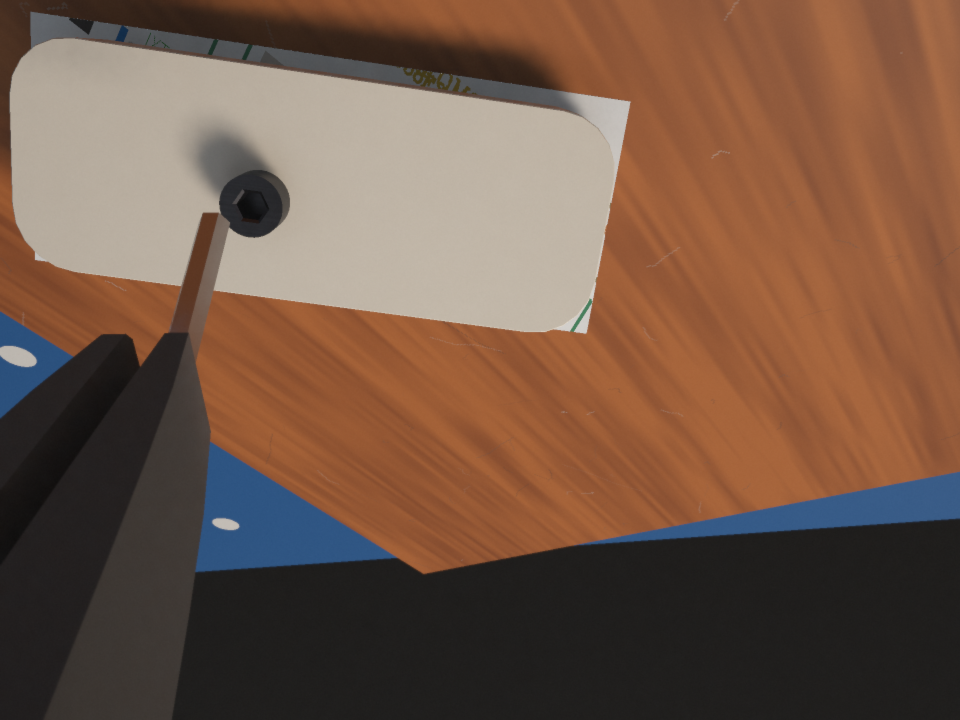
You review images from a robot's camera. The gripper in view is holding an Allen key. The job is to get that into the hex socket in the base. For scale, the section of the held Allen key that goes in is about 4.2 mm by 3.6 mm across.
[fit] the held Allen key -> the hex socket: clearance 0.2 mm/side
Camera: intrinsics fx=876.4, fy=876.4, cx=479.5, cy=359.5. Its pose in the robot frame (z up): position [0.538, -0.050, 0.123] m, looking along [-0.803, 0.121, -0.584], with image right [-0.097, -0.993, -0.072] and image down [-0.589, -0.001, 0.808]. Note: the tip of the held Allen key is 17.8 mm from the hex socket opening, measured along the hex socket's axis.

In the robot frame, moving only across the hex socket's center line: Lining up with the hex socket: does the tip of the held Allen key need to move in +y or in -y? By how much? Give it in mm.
-y, 0.5 mm

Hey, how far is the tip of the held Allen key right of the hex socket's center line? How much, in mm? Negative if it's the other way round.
-0.5

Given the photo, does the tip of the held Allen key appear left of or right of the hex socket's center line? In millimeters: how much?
Left, 0.5 mm

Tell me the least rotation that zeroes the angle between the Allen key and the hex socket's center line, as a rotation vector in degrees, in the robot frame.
[4, 33, 2]

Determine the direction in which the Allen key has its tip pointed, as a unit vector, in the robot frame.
[-0.02, 0.08, -1.00]

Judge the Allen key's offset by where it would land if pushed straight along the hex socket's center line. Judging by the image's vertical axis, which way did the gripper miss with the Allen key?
Up

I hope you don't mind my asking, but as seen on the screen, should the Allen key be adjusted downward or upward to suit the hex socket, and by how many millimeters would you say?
Downward, 0.8 mm

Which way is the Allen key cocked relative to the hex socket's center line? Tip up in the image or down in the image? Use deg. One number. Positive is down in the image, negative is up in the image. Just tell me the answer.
-34

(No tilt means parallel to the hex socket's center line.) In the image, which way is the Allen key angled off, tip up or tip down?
Tip up

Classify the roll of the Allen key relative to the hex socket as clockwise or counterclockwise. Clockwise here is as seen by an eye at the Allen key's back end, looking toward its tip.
Counterclockwise

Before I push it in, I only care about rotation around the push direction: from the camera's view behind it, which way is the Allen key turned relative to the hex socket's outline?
Counterclockwise

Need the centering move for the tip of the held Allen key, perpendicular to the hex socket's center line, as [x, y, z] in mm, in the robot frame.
[-0.7, -0.5, 0.4]
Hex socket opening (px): (250, 206)
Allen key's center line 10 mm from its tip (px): (200, 277)
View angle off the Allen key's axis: 46 deg
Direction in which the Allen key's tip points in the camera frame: [0.00, -0.79, 0.61]
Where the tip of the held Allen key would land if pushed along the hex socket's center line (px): (246, 201)
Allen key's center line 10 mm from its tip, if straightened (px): (192, 235)
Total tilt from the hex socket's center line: 34 deg
